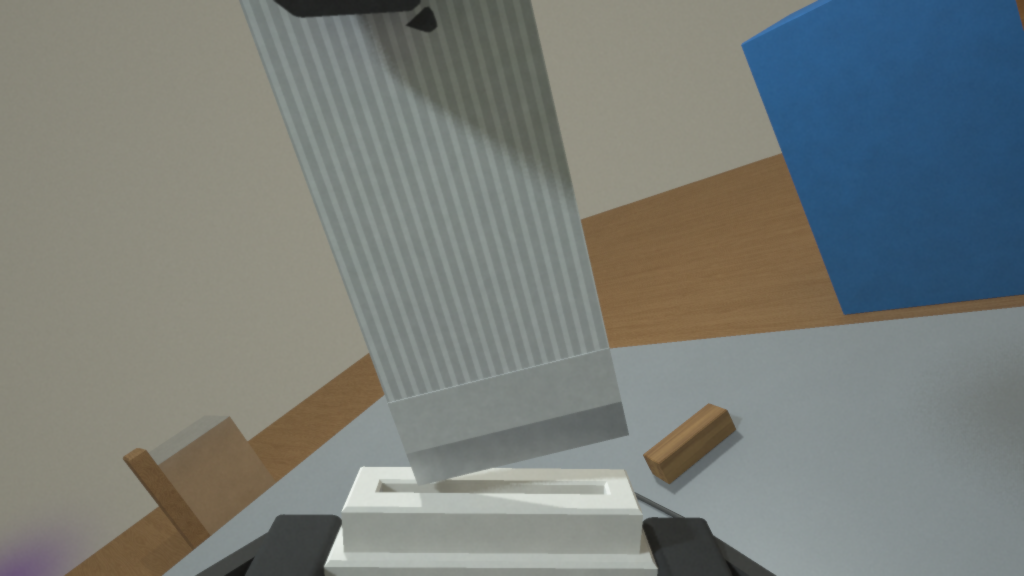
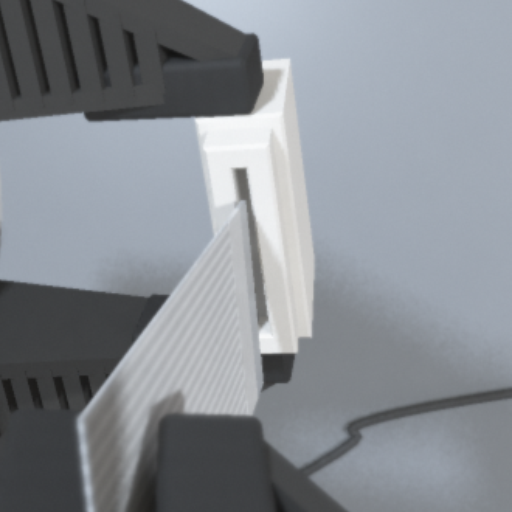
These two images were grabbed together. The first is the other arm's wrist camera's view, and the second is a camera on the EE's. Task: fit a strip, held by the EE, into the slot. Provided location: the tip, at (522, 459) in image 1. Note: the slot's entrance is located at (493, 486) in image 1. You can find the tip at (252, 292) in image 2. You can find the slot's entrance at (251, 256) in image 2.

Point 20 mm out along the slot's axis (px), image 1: (497, 303)
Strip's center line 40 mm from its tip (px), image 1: (402, 55)
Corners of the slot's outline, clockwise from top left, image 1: (381, 480), (604, 482), (607, 492), (378, 490)
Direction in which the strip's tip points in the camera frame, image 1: [0.25, 0.92, 0.30]
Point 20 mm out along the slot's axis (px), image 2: (234, 366)
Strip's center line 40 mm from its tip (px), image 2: (163, 471)
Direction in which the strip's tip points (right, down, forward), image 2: [0.29, -0.10, 0.95]
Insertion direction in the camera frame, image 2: [0.20, -0.37, 0.91]
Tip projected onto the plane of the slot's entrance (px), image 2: (254, 276)
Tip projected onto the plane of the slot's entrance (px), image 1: (521, 486)

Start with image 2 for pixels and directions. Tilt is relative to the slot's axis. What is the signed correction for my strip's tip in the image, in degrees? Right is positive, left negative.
-6.8°

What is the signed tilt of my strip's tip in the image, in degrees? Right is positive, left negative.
6.8°

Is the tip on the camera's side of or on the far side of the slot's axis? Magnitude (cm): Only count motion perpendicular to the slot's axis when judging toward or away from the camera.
Far side, 0.3 cm

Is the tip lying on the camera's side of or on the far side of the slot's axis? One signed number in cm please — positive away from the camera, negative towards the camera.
+0.3

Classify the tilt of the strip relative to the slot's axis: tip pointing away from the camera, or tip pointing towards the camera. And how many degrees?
Away, 14.9 degrees

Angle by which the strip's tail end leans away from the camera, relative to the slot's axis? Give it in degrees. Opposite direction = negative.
-14.9
